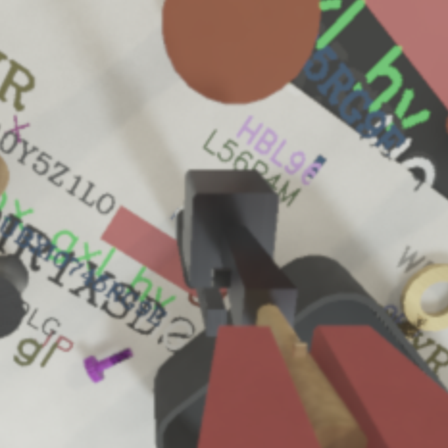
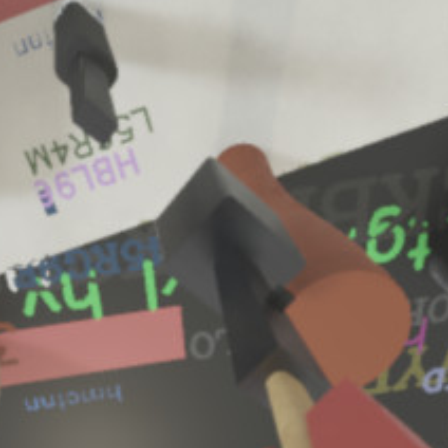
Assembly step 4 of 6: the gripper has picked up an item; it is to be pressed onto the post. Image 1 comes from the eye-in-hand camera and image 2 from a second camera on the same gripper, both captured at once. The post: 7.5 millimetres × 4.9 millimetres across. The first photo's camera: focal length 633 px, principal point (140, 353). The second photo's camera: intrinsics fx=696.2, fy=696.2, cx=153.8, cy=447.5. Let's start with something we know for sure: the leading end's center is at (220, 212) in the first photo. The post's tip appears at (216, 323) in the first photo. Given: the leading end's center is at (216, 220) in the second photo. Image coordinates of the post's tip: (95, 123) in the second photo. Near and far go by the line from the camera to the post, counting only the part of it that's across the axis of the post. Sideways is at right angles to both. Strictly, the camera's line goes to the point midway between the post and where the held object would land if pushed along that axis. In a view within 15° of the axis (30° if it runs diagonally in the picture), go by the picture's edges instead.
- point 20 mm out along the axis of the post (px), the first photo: (226, 358)
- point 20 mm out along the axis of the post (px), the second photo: (101, 158)
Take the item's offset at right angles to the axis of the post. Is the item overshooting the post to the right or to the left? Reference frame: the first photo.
right
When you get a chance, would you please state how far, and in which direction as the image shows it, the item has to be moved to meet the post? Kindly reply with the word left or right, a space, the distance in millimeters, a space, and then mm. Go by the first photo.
left 9.6 mm
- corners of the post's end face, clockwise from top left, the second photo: (87, 97), (120, 125), (103, 148), (70, 121)
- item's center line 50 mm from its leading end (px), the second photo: (269, 348)
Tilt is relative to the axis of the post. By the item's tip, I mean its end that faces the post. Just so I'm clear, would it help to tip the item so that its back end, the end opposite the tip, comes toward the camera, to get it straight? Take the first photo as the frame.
Yes
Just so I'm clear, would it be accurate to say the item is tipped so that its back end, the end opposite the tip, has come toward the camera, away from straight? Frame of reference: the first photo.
No
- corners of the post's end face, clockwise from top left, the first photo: (207, 309), (227, 309), (225, 336), (206, 336)
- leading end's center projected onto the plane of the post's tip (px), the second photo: (214, 215)
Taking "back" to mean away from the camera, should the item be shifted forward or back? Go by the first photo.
back
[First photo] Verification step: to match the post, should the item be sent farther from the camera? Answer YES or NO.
YES
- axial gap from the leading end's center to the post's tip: 2.7 mm
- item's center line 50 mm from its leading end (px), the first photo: (256, 296)
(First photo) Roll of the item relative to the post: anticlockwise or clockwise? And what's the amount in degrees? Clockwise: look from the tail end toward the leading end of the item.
0°
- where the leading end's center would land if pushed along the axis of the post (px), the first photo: (219, 209)
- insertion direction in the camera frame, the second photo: [-0.11, -0.63, 0.77]
